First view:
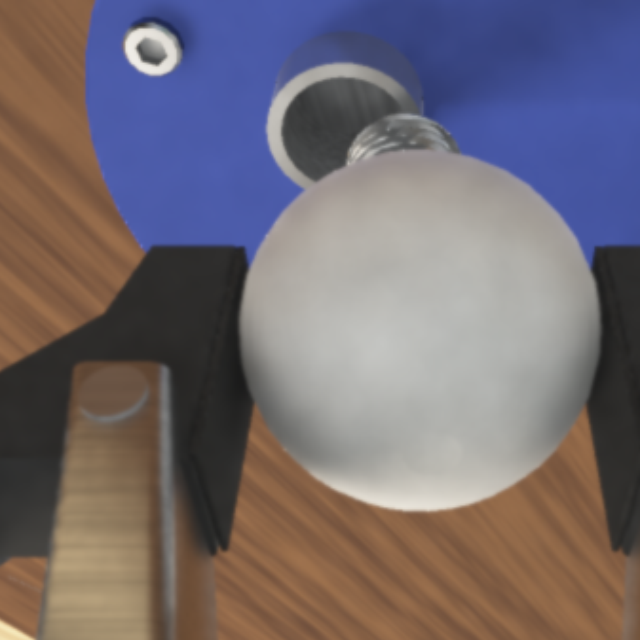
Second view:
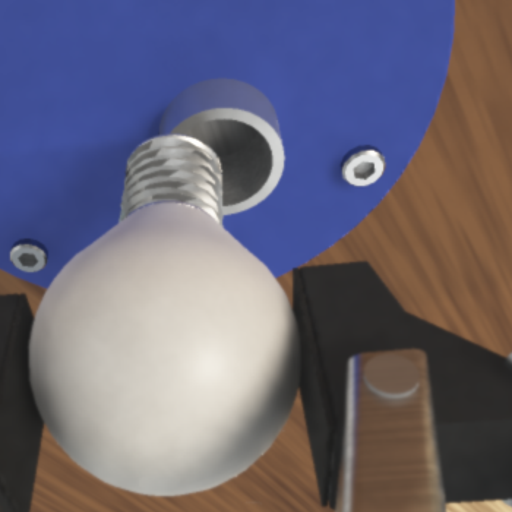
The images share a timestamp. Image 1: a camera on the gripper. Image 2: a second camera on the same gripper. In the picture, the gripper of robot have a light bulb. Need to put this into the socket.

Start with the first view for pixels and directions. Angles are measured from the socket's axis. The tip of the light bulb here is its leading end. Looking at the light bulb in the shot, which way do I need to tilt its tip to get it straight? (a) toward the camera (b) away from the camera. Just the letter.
a
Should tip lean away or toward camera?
toward
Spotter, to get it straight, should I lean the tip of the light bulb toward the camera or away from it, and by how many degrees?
Toward the camera, 7°
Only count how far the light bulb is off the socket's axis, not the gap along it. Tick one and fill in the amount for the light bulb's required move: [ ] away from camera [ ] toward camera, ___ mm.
Toward camera, 1.7 mm
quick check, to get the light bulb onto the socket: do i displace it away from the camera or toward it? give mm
toward the camera, 1.7 mm
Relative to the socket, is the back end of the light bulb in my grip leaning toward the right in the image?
Yes
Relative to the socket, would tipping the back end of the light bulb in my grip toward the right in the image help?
No
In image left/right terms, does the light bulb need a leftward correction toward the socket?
Yes
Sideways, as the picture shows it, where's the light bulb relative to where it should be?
Too far right
